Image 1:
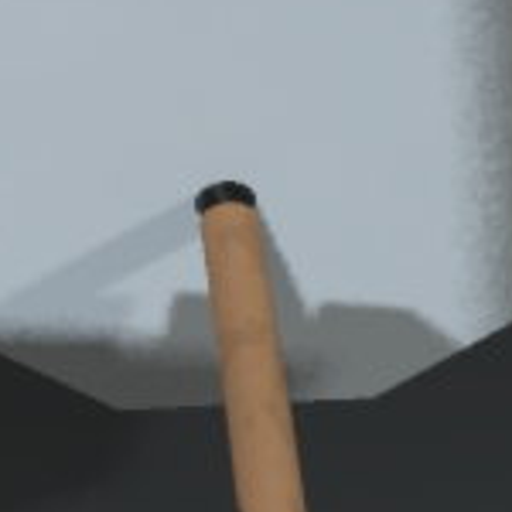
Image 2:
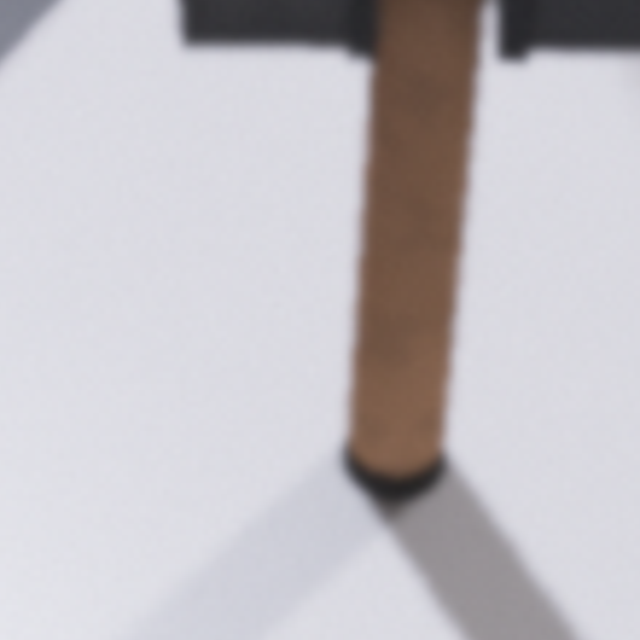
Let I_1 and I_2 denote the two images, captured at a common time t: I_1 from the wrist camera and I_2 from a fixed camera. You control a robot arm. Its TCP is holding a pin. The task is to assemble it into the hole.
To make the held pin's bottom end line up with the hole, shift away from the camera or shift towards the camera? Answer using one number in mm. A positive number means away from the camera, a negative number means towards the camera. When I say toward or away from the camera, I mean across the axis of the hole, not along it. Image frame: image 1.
0.0
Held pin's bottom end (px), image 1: [228, 222]
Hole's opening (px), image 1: [225, 202]
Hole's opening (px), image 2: [394, 457]
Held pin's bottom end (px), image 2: [396, 430]
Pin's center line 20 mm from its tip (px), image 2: [416, 174]
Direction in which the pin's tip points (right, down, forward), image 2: [0.00, 0.64, 0.77]
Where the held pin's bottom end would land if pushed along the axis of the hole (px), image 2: [394, 457]
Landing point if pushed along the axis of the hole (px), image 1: [225, 201]
